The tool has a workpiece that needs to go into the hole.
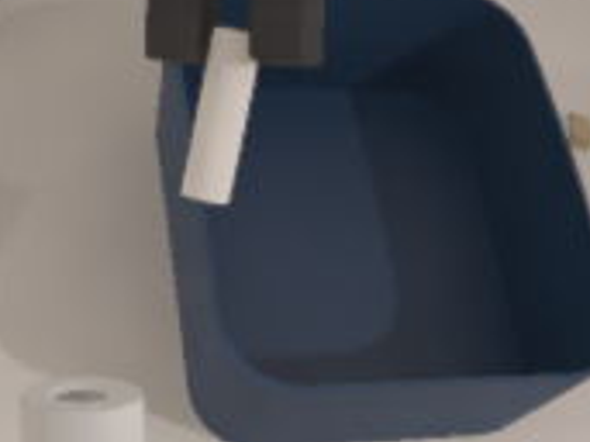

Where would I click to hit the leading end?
(204, 198)

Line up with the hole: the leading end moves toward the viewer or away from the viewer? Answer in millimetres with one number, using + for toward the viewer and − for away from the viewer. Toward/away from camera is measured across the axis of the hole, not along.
9.7

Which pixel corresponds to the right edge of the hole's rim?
(107, 392)

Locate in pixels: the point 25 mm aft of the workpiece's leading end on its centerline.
(235, 45)

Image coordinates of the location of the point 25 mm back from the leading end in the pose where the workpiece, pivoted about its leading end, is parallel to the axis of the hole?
(207, 42)

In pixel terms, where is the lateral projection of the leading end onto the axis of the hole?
(80, 199)

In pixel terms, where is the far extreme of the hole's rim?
(83, 384)

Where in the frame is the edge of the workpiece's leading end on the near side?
(205, 201)

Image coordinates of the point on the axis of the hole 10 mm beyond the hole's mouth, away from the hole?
(80, 329)

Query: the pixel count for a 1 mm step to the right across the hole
6.4

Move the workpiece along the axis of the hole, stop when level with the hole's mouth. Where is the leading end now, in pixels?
(198, 378)

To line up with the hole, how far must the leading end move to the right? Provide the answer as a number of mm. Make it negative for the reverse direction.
-18.8

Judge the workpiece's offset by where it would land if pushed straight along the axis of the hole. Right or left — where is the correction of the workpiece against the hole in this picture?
Left

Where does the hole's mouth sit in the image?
(81, 392)

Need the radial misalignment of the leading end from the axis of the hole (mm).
21.1 mm
